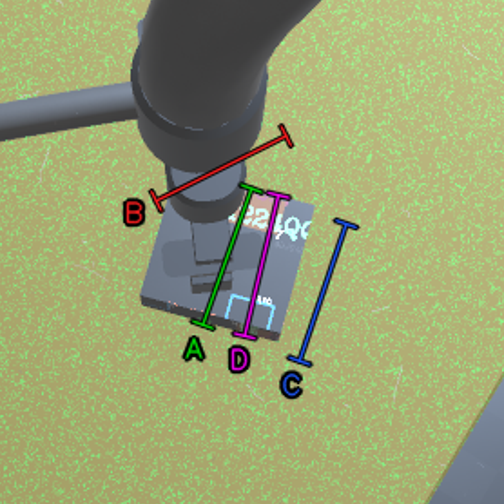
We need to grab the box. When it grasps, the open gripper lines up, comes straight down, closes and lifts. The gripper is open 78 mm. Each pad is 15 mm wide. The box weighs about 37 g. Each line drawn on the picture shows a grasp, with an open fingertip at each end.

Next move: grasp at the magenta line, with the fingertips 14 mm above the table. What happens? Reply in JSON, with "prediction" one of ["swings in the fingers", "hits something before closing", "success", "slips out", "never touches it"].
{"prediction": "success"}
